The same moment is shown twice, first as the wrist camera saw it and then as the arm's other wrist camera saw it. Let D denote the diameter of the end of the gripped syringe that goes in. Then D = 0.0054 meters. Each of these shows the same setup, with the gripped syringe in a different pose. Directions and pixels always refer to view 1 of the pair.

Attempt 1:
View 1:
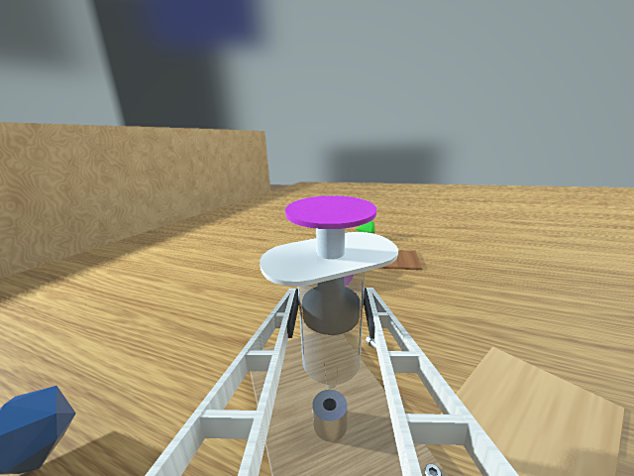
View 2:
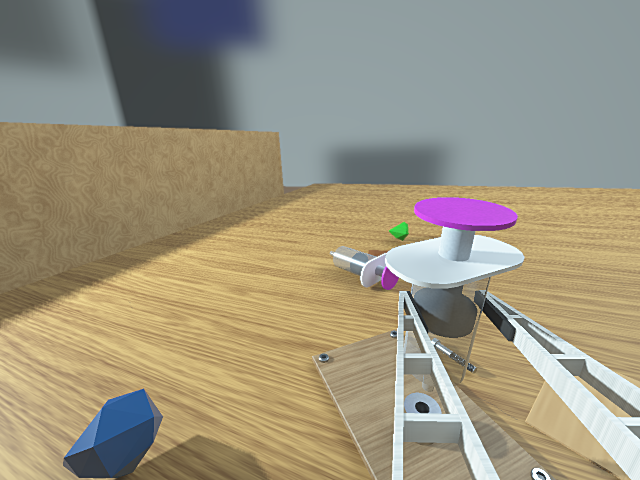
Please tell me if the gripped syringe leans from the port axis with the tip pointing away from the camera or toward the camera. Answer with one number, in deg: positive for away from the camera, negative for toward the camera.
4
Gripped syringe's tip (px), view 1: (331, 384)
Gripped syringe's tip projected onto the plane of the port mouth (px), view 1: (331, 406)

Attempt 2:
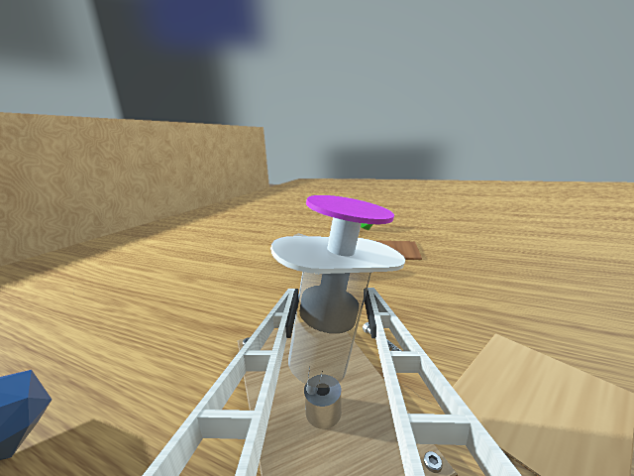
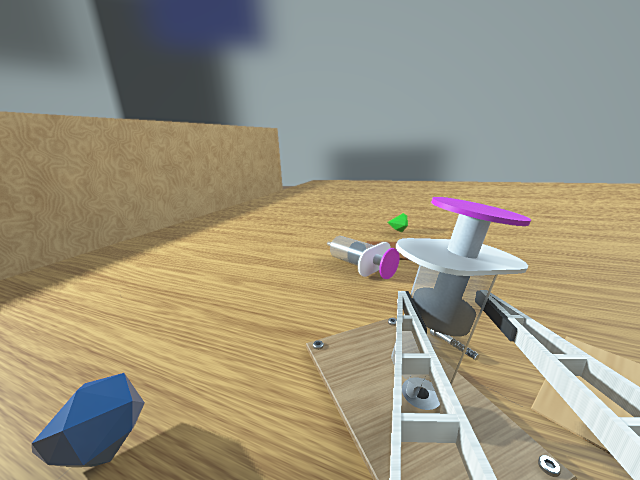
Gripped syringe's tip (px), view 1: (311, 390)
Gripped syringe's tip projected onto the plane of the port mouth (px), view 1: (311, 391)

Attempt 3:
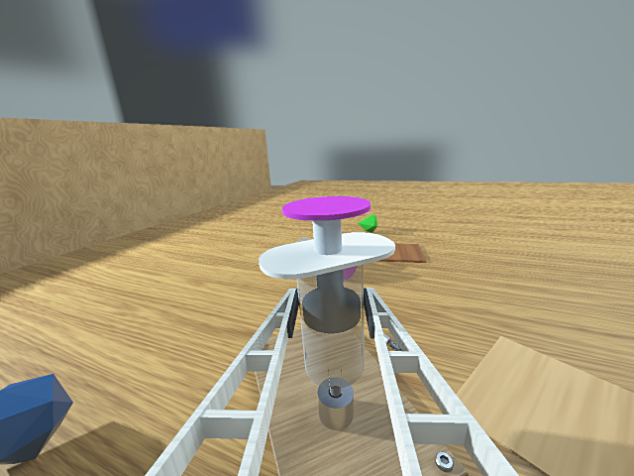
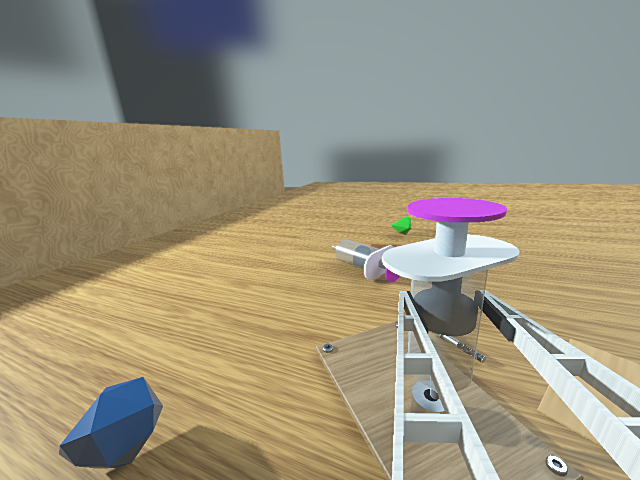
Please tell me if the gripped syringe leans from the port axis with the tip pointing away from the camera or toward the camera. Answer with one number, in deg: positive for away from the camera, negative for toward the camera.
0
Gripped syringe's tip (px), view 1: (335, 391)
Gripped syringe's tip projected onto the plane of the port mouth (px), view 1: (336, 399)

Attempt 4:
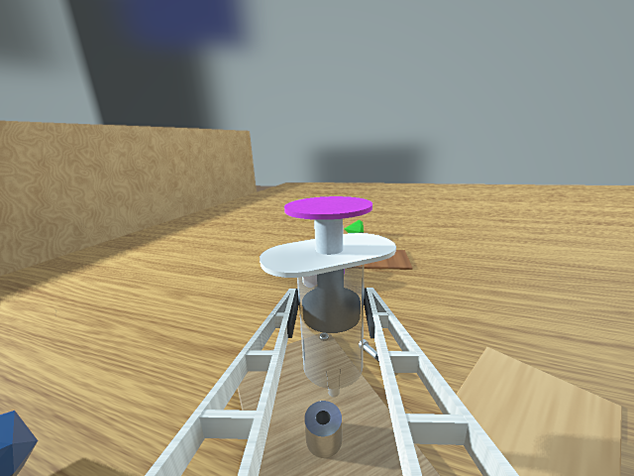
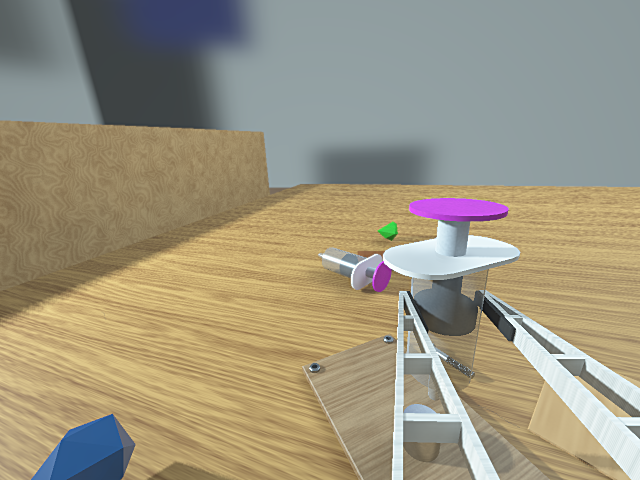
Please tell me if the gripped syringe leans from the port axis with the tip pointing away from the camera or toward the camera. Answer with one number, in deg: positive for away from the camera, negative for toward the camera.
-1
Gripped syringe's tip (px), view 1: (333, 392)
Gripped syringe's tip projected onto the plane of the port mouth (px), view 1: (334, 410)

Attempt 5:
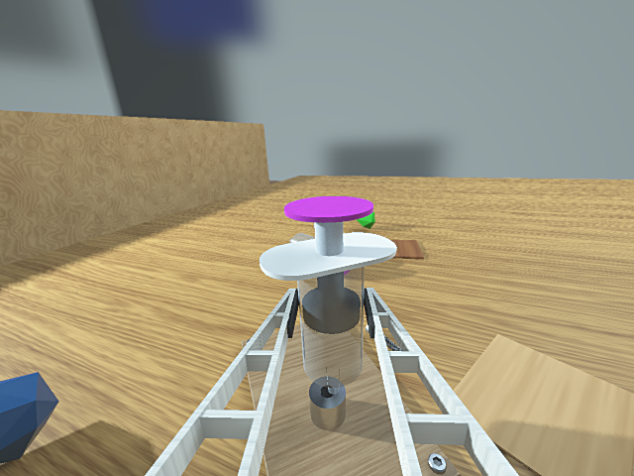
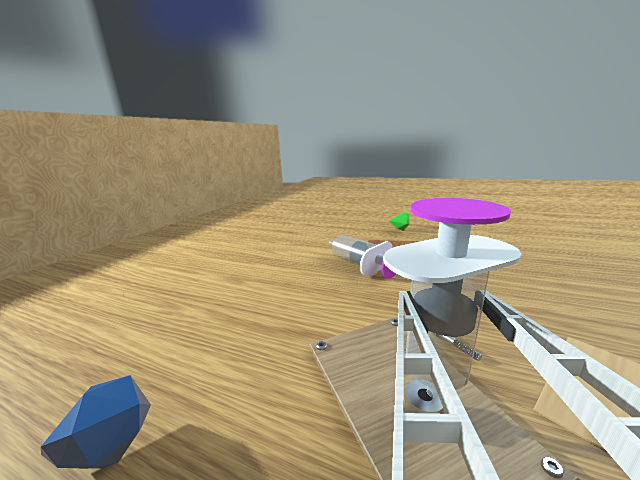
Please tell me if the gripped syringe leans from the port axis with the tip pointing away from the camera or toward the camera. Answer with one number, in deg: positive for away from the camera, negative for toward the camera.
0
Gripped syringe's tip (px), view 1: (333, 389)
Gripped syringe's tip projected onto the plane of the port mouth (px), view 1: (333, 392)

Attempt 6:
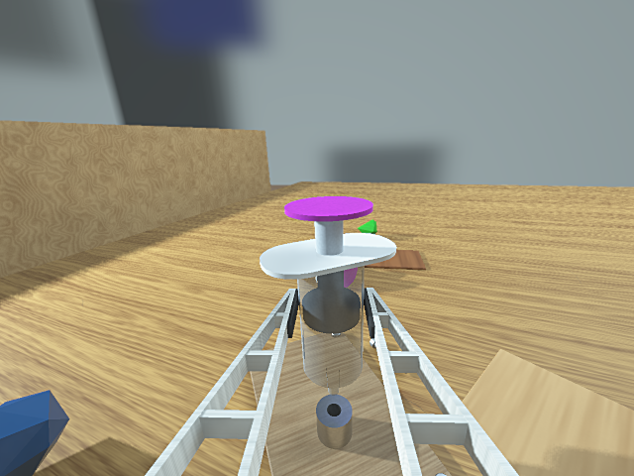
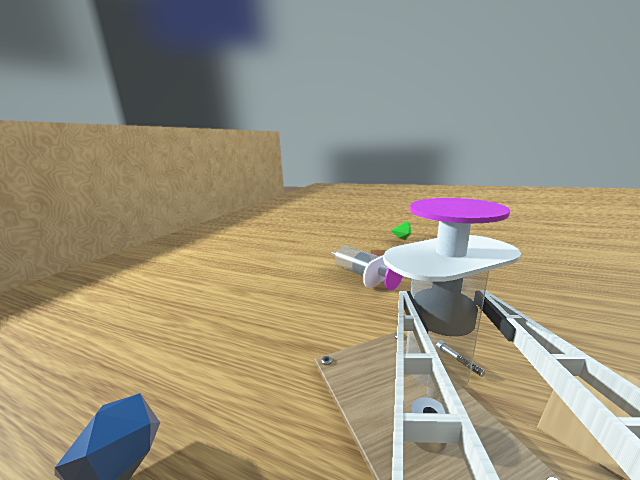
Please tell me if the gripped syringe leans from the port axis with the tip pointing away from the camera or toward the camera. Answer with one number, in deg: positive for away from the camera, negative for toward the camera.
0
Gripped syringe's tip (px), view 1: (333, 390)
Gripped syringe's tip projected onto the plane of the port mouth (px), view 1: (334, 409)
